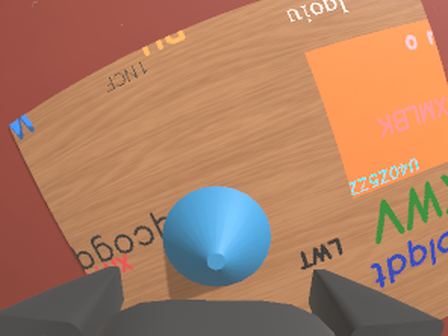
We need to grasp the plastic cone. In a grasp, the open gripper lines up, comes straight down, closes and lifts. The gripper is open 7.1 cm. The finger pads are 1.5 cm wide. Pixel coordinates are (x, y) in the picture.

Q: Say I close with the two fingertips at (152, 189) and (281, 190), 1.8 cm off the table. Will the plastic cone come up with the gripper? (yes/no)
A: no
